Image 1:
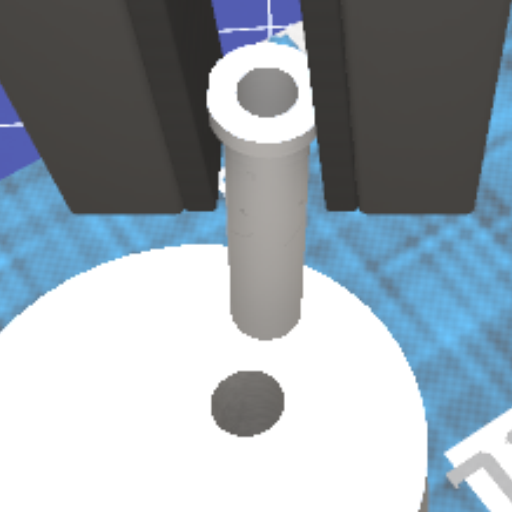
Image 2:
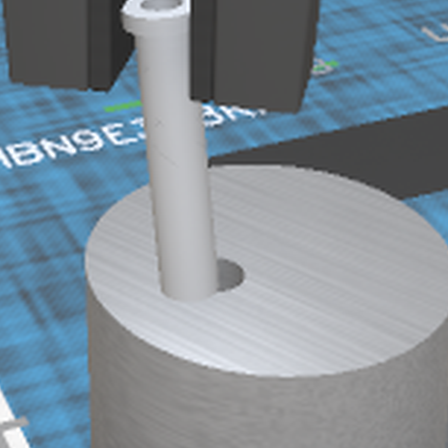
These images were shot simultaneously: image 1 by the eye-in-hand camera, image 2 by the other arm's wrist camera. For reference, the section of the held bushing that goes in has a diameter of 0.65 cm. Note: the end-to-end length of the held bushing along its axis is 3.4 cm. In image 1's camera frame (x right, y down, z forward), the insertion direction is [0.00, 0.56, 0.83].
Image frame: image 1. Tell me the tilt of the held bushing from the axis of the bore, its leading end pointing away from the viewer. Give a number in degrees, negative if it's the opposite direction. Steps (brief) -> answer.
Leading end at [266, 308]
30 mm back along its center line: [267, 122]
If it were straight, that would be at [229, 104]
The difference has a component of 23.2 px toward the viewer
At about 10.48 px/mm, that's 23.2 / 10.48 = 2.2 mm
Its rear end leans asin(2.2 / 30) = 4° that way, so its leading end points away from the viewer
=> 4
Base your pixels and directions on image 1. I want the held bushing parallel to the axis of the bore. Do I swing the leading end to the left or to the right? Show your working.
Leading end at [266, 308]
30 mm back along its center line: [267, 122]
If it were straight, that would be at [229, 104]
The difference has a component of 33.2 px to the right
At about 13.42 px/mm, that's 33.2 / 13.42 = 2.5 mm
Its rear end leans asin(2.5 / 30) = 5° that way, so its leading end points to the left
=> Right
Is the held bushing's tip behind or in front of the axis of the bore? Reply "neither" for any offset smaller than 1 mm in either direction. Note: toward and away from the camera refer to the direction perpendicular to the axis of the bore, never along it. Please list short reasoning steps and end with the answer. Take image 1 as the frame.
Image 1: leading end at [266, 308], bore at [247, 403]
Image 2: leading end at [189, 286], bore at [215, 274]
Let g be the gap along the axis, d the offset away from image 1's camera, and s the offset to the right in image 1
s ≈ 3.3 mm
In image 1 it looks 8.0 mm out along the axis: 0.47 g + 0.88 d - 0.02 s = 8.0
In image 2 it looks -1.5 mm out along the axis: 0.82 g - 0.57 d - 0.04 s = -1.5
Solving: g = 3.4 mm, d = 7.3 mm
=> Behind
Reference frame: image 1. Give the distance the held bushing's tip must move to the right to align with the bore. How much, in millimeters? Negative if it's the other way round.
-3.3
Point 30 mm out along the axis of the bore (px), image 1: [206, 217]
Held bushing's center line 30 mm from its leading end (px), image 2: [165, 38]
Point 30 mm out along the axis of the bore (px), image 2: [217, 43]
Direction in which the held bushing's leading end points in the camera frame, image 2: [0.13, 0.95, 0.30]
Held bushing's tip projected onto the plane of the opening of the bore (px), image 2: [189, 311]
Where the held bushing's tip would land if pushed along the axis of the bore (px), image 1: [269, 327]
